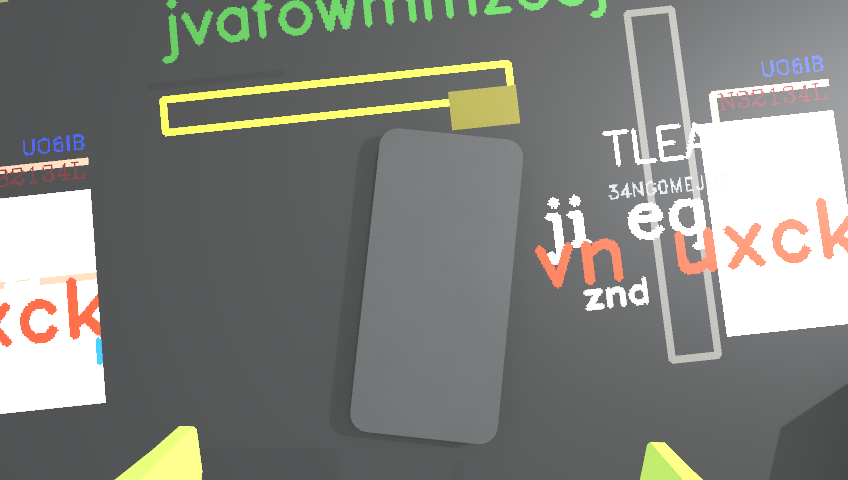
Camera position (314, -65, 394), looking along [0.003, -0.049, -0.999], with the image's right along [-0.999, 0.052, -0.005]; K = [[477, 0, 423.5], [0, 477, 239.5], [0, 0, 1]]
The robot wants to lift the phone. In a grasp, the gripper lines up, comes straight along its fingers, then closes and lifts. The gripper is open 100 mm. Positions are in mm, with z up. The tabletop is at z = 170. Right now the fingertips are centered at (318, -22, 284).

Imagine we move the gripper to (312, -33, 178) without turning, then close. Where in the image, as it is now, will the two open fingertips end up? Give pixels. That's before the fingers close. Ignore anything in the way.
(323, 331) and (546, 338)

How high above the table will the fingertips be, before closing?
8 mm

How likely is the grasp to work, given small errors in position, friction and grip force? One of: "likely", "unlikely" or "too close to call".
likely
